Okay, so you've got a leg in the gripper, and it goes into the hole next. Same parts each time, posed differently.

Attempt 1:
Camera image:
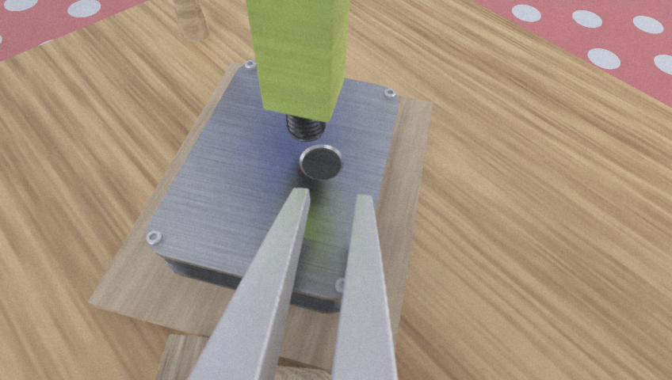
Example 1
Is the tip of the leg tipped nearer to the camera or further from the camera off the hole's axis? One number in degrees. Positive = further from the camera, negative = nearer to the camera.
0
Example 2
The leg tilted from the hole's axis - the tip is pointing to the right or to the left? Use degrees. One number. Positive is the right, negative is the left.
0
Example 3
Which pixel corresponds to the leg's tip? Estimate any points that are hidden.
(306, 128)
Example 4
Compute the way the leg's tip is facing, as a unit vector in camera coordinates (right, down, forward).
[-0.04, 0.53, 0.85]

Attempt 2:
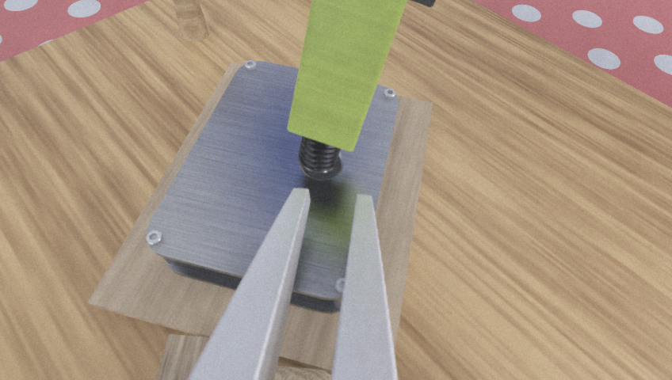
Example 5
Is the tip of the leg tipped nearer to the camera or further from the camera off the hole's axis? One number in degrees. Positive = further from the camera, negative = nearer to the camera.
-11
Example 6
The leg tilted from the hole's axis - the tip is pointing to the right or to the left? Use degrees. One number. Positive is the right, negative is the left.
-12
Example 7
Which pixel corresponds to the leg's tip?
(316, 161)
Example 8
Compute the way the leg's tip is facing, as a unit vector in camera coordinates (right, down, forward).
[-0.24, 0.67, 0.70]

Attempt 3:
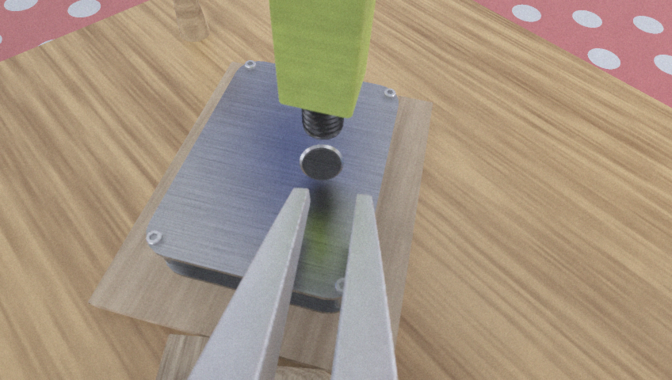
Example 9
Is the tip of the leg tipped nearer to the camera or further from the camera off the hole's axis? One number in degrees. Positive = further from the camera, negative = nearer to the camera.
0
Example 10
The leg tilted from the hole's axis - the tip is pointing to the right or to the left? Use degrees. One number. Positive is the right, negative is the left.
0
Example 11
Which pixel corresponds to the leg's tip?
(322, 124)
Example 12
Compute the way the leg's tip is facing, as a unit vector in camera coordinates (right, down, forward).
[-0.05, 0.53, 0.85]

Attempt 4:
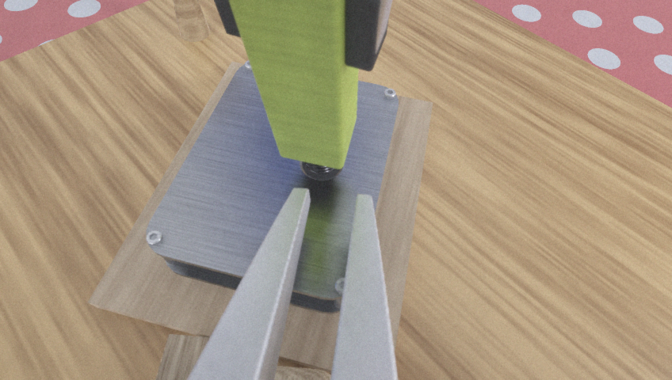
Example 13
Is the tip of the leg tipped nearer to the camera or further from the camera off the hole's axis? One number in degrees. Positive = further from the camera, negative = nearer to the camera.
10
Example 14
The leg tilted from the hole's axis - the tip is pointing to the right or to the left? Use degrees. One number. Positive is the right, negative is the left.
4
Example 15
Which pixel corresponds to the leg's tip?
(321, 158)
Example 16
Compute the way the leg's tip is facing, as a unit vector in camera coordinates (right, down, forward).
[0.02, 0.38, 0.93]

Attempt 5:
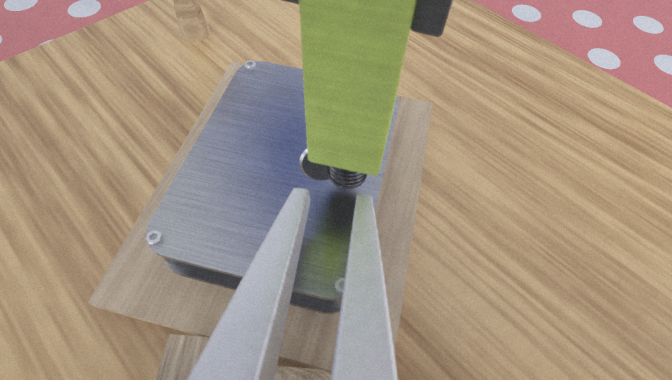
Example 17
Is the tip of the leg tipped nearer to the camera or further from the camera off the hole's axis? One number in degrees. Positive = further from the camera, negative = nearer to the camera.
0
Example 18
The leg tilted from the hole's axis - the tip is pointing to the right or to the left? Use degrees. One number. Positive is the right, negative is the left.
1
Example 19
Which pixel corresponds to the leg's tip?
(347, 173)
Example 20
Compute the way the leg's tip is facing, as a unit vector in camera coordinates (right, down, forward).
[-0.03, 0.53, 0.85]
